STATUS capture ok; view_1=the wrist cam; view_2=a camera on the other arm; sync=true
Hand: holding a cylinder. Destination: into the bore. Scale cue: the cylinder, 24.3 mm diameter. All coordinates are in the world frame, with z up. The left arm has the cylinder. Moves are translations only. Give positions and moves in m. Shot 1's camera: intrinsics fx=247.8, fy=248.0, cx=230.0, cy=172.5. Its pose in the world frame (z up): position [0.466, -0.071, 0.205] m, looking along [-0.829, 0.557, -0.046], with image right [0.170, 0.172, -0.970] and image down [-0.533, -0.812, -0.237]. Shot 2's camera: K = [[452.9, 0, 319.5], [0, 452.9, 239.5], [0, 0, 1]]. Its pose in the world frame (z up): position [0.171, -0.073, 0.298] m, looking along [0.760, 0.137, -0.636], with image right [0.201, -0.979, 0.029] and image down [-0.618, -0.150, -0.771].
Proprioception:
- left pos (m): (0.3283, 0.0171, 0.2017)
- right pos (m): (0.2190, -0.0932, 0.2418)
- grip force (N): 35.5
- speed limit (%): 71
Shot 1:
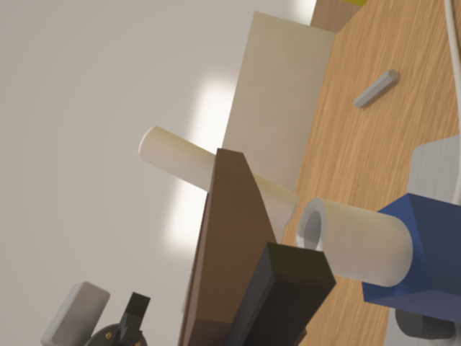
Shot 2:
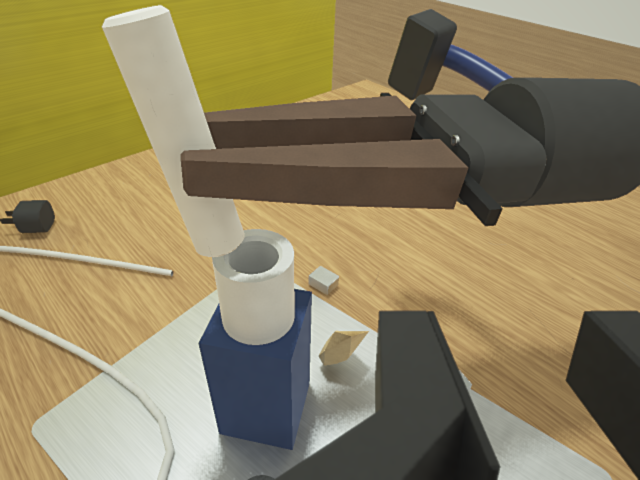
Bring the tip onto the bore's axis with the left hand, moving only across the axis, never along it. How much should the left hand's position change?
(0.0069, -0.0134, 0.0000)
